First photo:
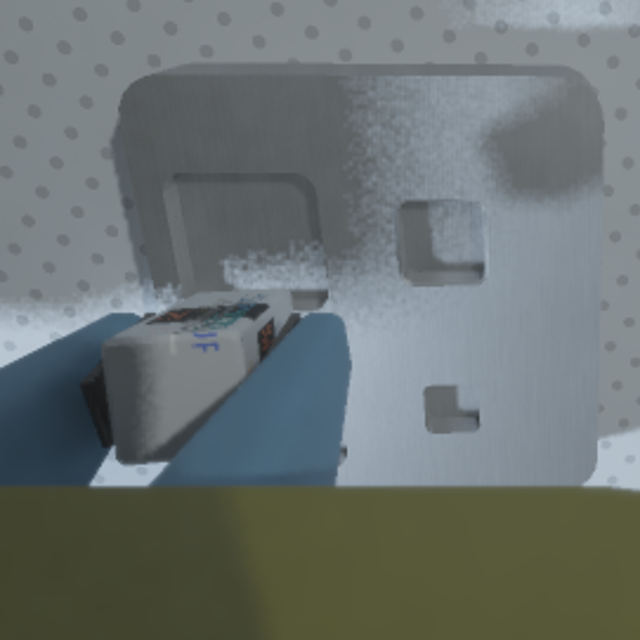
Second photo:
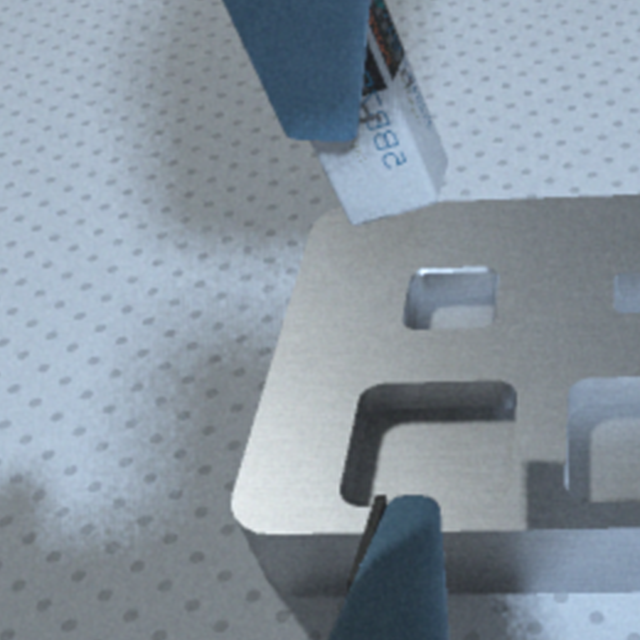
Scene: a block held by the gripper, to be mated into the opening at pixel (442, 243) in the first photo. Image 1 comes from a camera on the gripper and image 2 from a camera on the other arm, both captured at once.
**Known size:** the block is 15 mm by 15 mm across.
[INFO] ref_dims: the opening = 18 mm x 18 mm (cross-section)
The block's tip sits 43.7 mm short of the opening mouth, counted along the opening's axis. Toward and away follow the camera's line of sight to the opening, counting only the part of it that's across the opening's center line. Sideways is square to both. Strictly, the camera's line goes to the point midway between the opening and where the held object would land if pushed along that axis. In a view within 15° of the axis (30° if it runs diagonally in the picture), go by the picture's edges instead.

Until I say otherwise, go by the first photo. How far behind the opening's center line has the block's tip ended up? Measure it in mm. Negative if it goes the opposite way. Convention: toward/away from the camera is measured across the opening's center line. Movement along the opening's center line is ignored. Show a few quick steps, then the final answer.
The first photo: leading end at (247, 335), opening at (442, 243)
The second photo: leading end at (401, 195), opening at (451, 297)
Let g be the gap along the axis, d the offset away from the first photo's camera, and s the offset to the right in the first photo
s ≈ -22.9 mm
In the first photo it looks 23.9 mm out along the axis: 0.33 g + 0.93 d + 0.18 s = 23.9
In the second photo it looks 17.0 mm out along the axis: 0.78 g - 0.43 d + 0.46 s = 17.0
Solving: g = 43.4 mm, d = 14.7 mm
=> 14.7
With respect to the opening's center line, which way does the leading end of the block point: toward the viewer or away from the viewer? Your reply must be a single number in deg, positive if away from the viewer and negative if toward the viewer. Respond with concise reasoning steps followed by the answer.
If it were straight, the block would be seen about 30° from end-on
It's seen about 15° from end-on
Its rear end leans 30 - 15 = 15° toward the viewer, so its leading end points away from the viewer
=> 15
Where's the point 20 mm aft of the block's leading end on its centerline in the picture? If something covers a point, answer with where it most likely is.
(219, 361)
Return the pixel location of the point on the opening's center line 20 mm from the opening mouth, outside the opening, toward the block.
(431, 276)
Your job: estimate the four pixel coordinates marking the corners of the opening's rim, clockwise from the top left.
(395, 202), (483, 202), (486, 282), (402, 283)
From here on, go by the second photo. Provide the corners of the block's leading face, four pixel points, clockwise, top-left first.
(370, 186), (446, 165), (435, 204), (355, 226)
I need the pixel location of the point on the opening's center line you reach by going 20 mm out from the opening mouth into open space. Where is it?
(436, 217)
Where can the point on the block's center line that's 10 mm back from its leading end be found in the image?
(375, 136)
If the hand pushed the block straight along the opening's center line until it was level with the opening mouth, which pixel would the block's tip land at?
(443, 389)
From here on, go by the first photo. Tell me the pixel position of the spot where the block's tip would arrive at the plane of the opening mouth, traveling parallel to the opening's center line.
(312, 248)
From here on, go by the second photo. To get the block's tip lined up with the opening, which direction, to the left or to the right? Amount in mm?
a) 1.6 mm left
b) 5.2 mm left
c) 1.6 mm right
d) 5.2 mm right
d
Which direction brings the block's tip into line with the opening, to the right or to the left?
right
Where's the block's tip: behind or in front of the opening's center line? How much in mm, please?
26.7 mm in front
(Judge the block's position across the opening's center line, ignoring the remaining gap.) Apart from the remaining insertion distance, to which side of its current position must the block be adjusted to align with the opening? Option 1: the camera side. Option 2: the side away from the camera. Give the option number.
2
